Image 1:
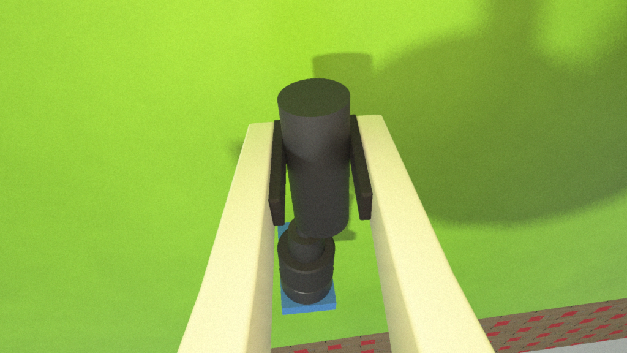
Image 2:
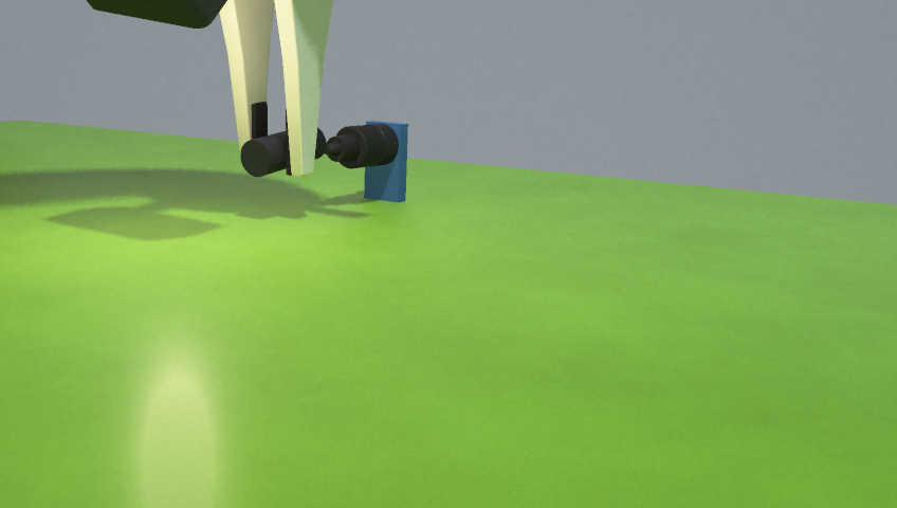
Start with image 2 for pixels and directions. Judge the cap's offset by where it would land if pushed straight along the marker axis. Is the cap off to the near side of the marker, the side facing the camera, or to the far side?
far

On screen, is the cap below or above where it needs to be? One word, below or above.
above

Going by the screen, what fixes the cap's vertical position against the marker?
Bring it lower

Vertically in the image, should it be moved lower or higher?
Lower

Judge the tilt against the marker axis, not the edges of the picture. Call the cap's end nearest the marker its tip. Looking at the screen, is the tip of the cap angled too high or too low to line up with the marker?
Too high

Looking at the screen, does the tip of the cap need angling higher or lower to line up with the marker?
Lower

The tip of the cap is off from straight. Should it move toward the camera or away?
toward

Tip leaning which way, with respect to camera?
Away from the camera.
